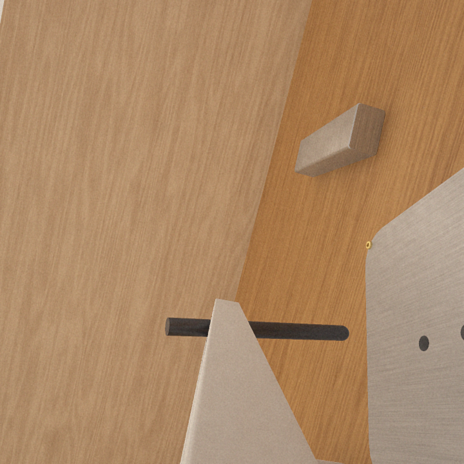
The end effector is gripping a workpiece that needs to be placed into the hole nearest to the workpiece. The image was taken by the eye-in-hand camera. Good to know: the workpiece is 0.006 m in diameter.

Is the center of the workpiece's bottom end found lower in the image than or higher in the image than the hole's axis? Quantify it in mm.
2.1 mm lower
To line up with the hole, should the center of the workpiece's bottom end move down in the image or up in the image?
Up
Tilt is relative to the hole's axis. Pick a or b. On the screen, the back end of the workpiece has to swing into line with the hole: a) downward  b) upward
b
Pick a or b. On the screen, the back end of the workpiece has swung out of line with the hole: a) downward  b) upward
a
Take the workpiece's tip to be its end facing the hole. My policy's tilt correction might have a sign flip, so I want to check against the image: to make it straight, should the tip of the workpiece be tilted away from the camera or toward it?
The tip should be tilted toward the camera.
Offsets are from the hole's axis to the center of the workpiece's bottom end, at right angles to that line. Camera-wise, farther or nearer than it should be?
Farther
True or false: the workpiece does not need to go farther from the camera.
True
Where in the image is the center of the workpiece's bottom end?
[347, 333]
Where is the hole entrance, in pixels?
[423, 343]
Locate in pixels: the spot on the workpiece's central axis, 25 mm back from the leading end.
[292, 331]
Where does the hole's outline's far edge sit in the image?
[418, 342]
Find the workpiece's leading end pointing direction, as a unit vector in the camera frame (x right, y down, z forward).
[0.93, 0.12, 0.36]
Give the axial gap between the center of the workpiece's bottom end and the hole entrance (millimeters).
33.0
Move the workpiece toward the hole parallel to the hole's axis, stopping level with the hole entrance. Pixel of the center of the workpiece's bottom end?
[421, 348]
